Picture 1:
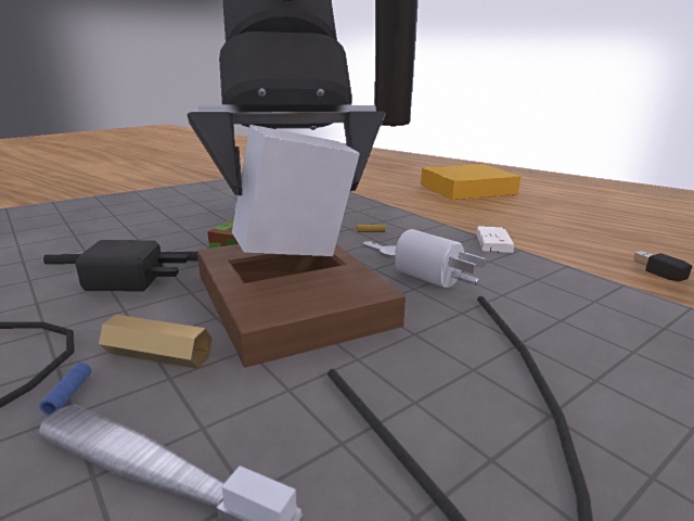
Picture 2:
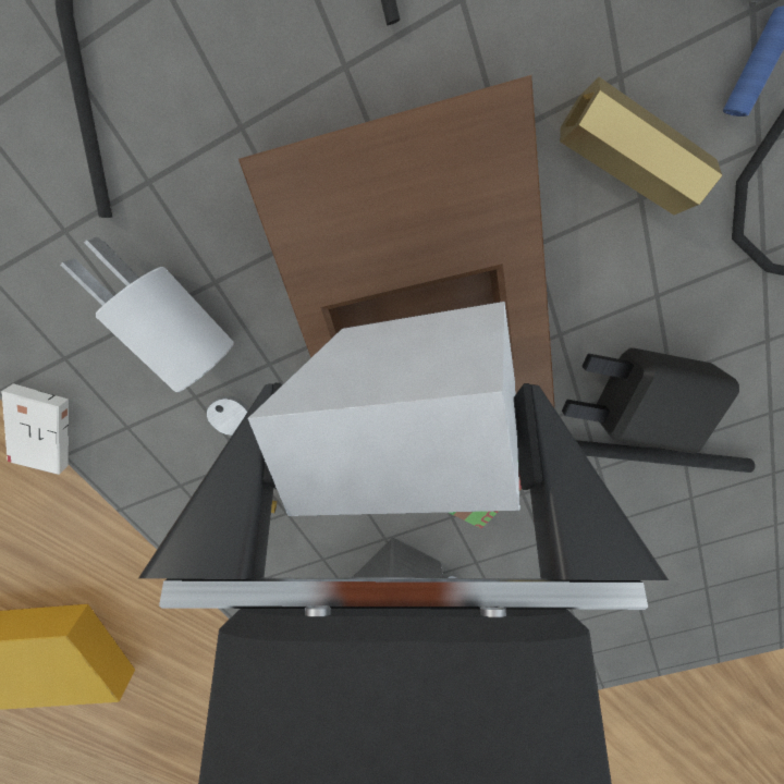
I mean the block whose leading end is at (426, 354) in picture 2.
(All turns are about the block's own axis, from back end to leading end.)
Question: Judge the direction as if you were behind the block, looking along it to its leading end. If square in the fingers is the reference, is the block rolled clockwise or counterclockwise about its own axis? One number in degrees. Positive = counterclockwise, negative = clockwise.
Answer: 14
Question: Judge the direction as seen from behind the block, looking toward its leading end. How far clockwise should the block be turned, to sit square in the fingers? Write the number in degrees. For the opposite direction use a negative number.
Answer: 14
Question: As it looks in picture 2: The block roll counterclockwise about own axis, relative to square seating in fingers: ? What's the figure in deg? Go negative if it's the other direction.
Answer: 14
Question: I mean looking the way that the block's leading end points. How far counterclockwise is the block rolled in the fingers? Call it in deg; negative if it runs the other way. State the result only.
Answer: 14
